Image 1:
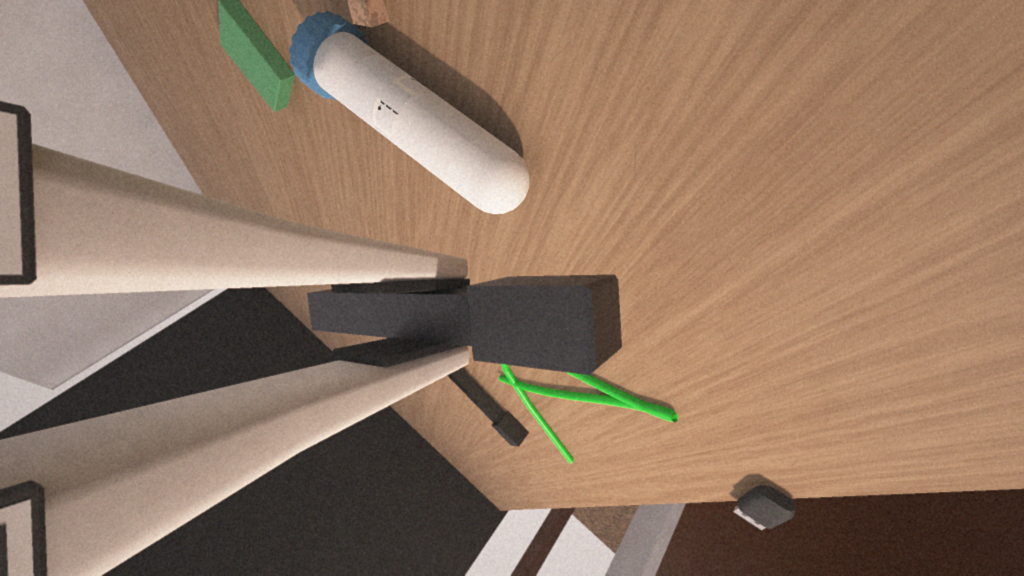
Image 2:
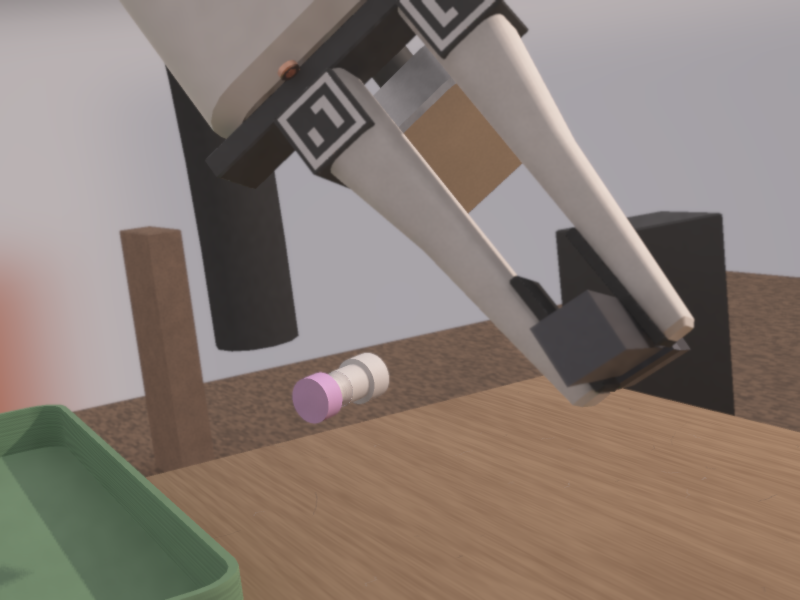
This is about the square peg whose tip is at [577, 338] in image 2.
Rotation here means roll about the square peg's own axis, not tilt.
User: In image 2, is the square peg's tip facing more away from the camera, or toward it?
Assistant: Toward
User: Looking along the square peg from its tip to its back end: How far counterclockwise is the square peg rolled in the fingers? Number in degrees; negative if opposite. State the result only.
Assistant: -5.8
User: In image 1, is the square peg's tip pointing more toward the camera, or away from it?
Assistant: Away
